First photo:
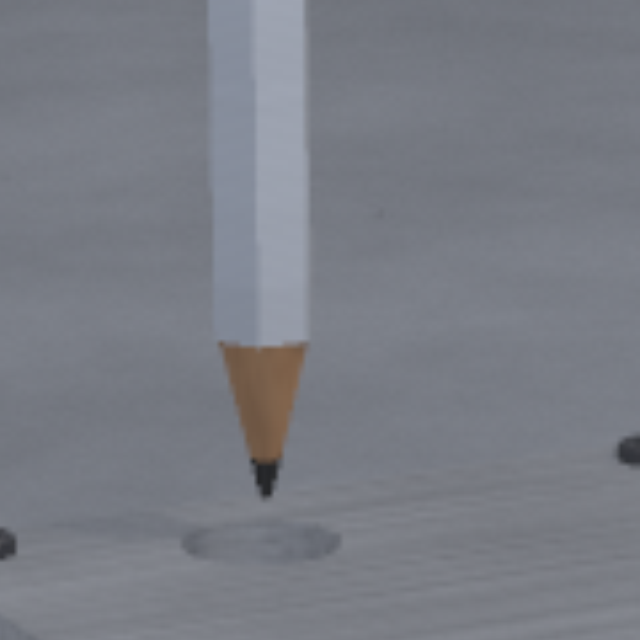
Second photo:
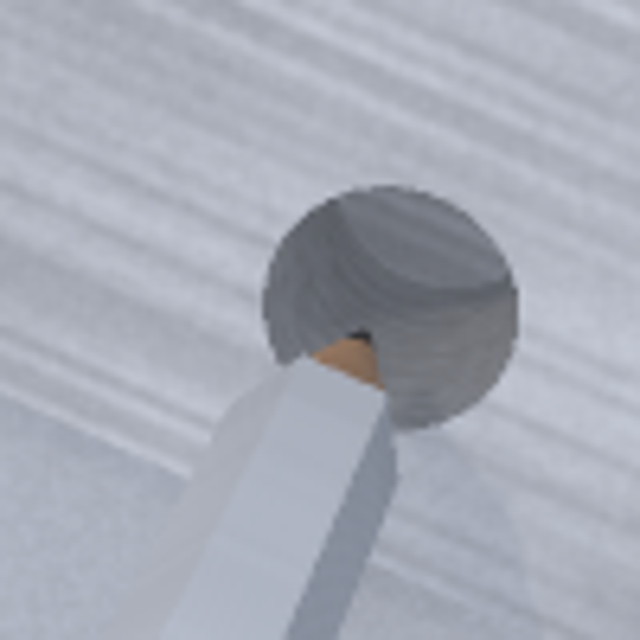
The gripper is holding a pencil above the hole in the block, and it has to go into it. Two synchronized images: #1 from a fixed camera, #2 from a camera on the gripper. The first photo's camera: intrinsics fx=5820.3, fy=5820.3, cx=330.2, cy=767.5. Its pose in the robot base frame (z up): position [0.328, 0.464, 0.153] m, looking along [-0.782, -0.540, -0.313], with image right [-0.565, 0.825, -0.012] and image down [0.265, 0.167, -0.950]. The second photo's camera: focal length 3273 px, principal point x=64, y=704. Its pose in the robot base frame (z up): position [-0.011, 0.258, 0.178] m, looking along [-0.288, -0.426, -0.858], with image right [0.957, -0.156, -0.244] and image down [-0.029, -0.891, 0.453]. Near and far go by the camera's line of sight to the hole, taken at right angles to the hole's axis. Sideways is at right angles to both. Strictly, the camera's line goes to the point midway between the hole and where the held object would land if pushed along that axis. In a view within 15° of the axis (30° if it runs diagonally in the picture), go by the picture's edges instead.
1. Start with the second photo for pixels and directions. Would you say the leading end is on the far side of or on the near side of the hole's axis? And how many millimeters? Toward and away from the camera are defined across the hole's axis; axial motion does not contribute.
0 mm
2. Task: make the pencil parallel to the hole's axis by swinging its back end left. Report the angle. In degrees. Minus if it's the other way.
0
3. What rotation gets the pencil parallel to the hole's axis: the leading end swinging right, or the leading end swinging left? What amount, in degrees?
0°
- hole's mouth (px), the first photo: x=261, y=542
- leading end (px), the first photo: x=266, y=496
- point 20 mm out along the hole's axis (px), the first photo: x=257, y=302
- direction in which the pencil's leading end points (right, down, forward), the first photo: [0.01, 0.95, 0.31]
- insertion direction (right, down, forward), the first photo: [0.01, 0.95, 0.31]
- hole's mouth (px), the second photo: x=390, y=311
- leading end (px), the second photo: x=362, y=338
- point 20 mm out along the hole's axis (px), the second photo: x=320, y=464
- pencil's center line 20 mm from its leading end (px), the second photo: x=288, y=498
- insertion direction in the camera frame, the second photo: [0.24, -0.45, 0.86]
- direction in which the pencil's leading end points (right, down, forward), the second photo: [0.24, -0.45, 0.86]
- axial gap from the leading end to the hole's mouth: 4 mm
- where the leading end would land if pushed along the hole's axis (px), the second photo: x=374, y=312
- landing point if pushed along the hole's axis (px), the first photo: x=266, y=540
